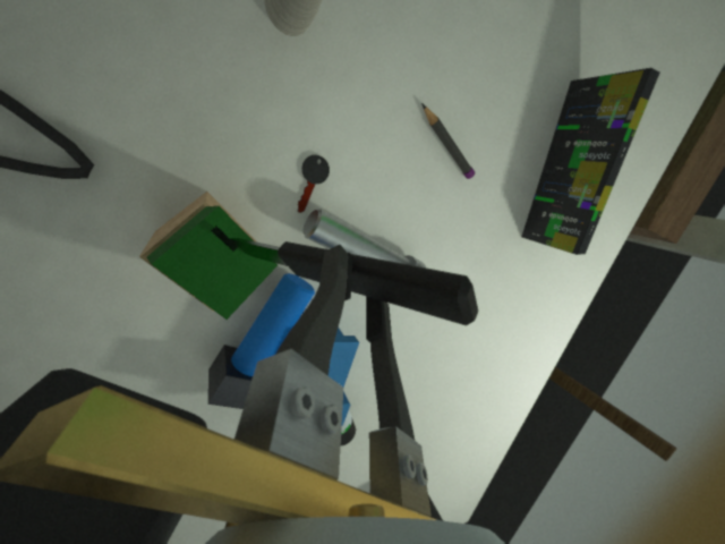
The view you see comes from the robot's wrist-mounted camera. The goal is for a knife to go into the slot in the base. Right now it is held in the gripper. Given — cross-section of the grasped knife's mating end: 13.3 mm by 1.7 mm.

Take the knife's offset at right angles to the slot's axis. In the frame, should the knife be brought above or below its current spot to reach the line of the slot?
Above
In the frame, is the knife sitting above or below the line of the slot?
Below
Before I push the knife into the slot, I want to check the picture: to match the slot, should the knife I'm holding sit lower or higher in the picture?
higher
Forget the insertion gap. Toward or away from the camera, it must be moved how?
Toward the camera
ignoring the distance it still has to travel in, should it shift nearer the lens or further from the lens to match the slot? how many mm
nearer the lens, 7.6 mm
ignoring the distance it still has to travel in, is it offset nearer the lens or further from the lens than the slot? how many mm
further from the lens, 7.6 mm
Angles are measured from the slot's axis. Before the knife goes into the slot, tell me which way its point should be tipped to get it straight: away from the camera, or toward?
Away
